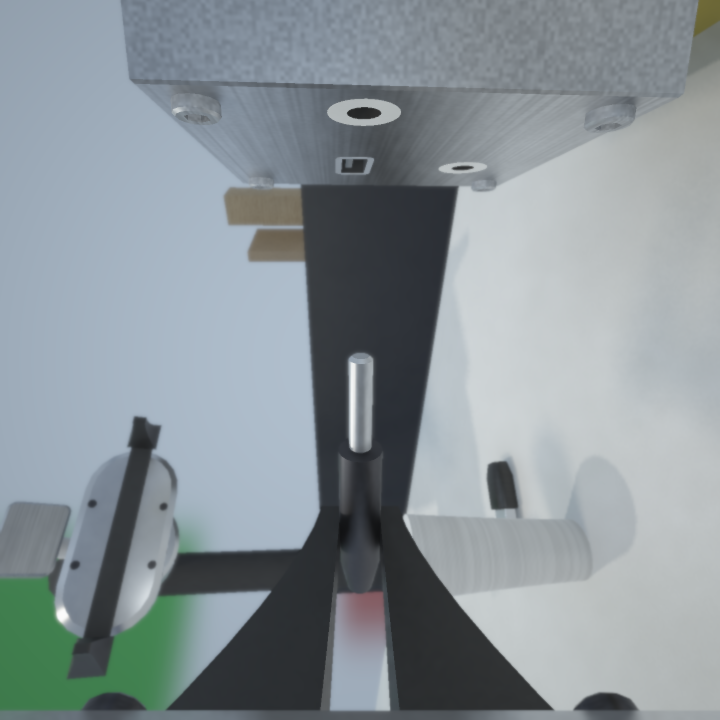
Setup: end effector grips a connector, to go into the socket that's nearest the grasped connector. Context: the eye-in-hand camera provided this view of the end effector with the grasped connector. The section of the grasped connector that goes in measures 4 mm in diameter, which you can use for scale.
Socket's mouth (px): [364, 113]
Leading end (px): [360, 355]
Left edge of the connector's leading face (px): [352, 355]
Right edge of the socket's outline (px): [381, 113]
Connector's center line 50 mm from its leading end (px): [359, 578]
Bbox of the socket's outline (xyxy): [346, 106, 381, 119]
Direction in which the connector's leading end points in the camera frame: [0.00, -0.93, -0.38]
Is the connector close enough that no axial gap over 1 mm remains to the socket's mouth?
No
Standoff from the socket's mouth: 3.42 cm
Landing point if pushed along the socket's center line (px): [360, 125]
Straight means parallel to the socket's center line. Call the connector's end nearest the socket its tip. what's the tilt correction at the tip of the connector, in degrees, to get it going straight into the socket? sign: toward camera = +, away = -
-9°
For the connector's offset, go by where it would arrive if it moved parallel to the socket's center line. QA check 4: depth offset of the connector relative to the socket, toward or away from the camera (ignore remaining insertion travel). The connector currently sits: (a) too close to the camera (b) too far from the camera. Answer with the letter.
b
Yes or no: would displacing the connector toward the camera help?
Yes
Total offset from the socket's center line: 0.50 cm
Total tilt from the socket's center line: 9°
